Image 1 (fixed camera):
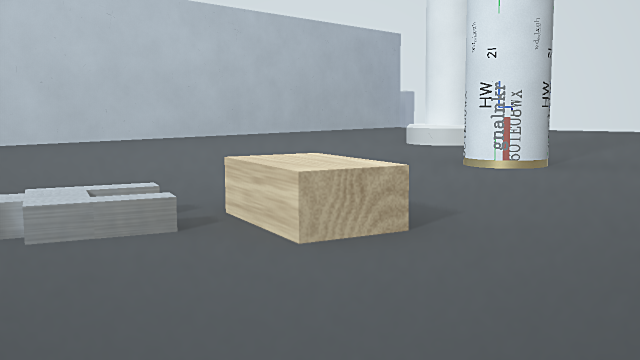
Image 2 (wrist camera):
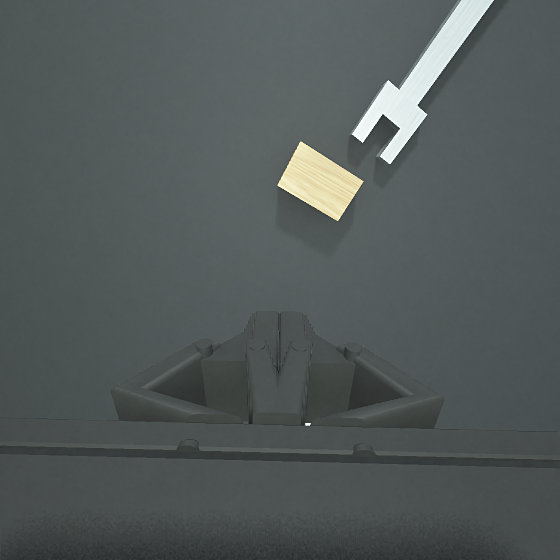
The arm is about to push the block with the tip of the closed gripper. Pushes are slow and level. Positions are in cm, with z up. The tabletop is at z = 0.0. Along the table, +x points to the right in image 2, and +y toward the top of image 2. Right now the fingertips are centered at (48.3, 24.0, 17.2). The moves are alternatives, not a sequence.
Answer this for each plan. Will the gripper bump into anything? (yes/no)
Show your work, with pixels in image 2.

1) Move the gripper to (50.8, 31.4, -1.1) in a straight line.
Path of the gripper's tip: (278, 341) to (309, 148)
Height above the table: 17.2 cm to -1.1 cm
After 16.6 cm, a finger hits the block at (297, 179).
Answer: yes

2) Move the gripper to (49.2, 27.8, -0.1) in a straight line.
Path of the gripper's tip: (278, 341) to (290, 191)
Height above the table: 17.2 cm to -0.1 cm
After 15.6 cm, a finger hits the block at (299, 183).
Answer: yes
